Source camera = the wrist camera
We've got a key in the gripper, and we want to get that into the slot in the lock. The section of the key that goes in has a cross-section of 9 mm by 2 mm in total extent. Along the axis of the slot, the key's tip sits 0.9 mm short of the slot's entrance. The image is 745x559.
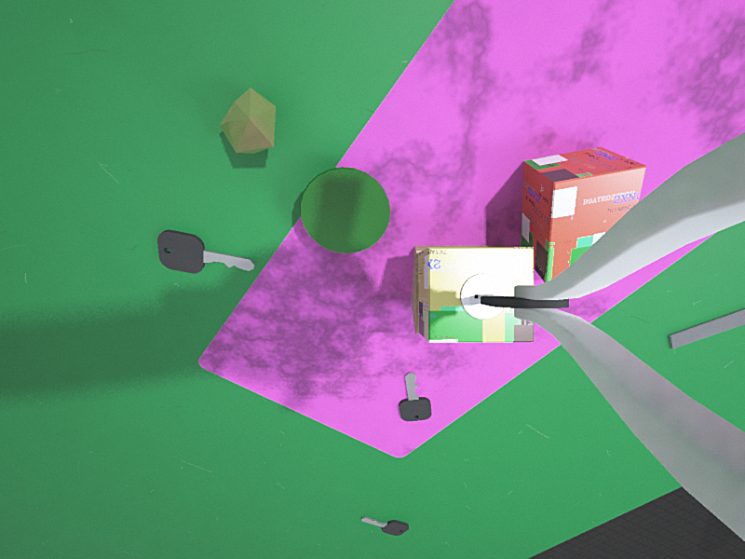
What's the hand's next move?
It's lined up and straight, so slide it straight in.
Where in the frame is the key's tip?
x=484, y=296
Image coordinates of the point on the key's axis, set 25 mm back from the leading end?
x=502, y=298
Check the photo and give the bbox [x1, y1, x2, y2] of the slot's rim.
[474, 294, 493, 298]
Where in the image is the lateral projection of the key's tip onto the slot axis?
x=484, y=296
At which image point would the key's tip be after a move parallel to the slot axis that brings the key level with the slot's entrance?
x=483, y=296
